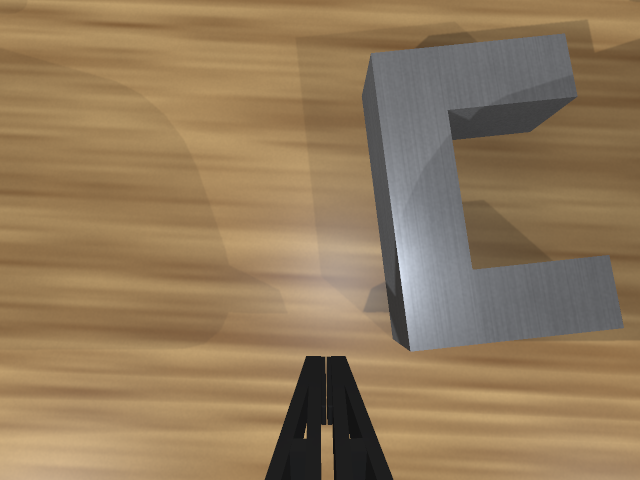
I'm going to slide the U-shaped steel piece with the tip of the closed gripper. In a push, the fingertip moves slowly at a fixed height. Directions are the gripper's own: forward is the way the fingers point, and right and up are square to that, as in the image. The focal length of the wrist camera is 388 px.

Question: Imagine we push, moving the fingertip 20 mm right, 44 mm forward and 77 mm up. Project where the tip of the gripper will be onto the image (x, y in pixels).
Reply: (400, 10)

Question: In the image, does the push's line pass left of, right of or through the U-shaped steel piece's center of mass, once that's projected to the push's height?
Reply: Left of it

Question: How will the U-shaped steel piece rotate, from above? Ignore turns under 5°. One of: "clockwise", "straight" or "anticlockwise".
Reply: clockwise
